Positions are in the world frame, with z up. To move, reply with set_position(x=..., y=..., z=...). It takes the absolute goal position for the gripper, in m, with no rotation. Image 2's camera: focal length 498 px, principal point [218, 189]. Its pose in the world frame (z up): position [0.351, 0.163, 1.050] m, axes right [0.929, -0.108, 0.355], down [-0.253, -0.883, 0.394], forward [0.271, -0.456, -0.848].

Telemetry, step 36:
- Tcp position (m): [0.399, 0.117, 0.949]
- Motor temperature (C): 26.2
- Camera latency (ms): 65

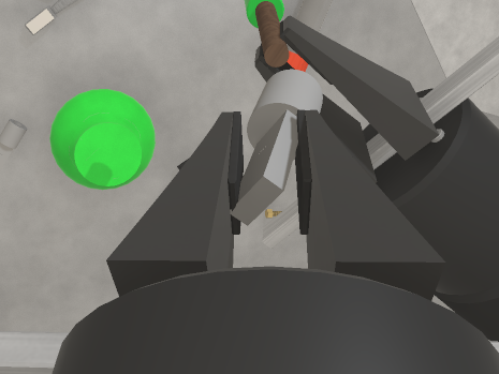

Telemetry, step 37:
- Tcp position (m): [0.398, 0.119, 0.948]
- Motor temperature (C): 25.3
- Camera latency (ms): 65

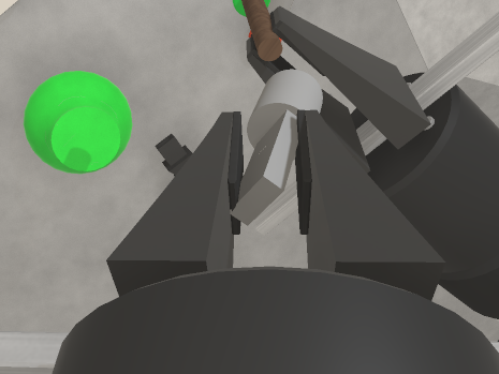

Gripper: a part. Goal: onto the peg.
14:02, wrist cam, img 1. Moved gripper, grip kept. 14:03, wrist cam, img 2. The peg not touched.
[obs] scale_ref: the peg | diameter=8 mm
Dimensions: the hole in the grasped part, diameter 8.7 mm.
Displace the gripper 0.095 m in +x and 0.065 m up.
set_position(x=0.493, y=0.119, z=1.013)

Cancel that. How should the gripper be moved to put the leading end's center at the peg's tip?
set_position(x=0.406, y=0.126, z=0.919)

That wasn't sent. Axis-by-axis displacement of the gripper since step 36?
[-0.001, 0.002, -0.001]
